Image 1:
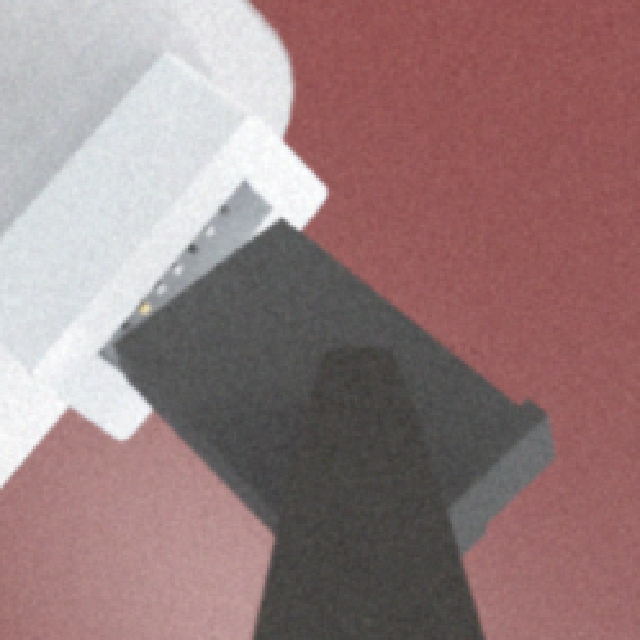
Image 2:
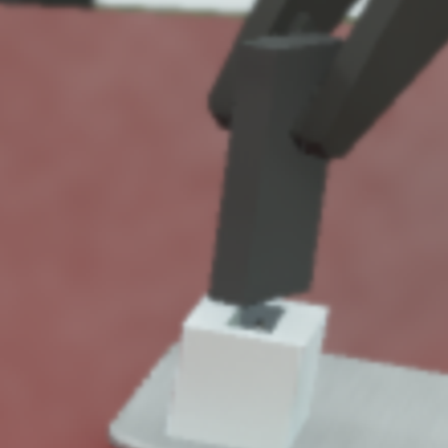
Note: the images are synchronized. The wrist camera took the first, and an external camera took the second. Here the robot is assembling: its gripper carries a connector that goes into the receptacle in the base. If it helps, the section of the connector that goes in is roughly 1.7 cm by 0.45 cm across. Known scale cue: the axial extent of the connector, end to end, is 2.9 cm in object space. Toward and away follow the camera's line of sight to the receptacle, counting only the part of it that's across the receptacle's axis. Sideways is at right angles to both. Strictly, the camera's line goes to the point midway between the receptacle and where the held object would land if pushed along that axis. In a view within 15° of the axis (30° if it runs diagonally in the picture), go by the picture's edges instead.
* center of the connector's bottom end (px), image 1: x=203, y=294

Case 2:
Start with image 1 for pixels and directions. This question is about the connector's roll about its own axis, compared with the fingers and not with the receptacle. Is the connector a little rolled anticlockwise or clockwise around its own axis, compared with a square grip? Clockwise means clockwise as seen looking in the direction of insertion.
anticlockwise
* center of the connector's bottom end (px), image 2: x=259, y=297
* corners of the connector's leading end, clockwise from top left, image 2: x=206, y=301, x=275, y=285, x=310, y=292, x=242, y=308
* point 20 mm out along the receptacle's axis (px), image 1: x=343, y=420

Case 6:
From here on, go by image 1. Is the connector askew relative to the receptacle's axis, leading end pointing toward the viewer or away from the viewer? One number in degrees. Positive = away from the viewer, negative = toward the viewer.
-2
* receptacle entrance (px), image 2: x=257, y=316
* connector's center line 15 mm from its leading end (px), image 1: x=323, y=403
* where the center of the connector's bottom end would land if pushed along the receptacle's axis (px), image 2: x=256, y=316

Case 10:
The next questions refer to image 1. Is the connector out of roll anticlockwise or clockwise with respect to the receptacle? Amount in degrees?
20° clockwise
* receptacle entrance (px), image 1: x=188, y=279
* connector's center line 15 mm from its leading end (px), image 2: x=277, y=166
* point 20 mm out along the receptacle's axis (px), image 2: x=288, y=142
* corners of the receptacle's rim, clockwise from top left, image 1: x=244, y=178, x=274, y=208, x=131, y=380, x=96, y=354
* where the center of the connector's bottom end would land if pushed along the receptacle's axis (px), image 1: x=188, y=280
